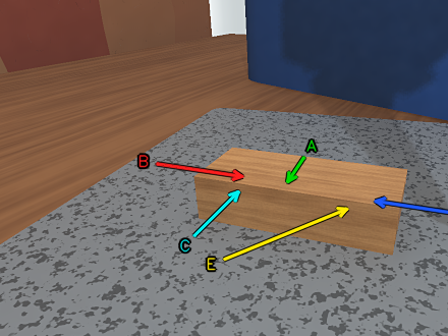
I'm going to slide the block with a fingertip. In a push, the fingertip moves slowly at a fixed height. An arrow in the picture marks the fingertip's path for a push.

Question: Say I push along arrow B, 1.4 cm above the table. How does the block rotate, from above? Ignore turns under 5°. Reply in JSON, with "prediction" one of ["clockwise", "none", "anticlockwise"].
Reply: {"prediction": "none"}
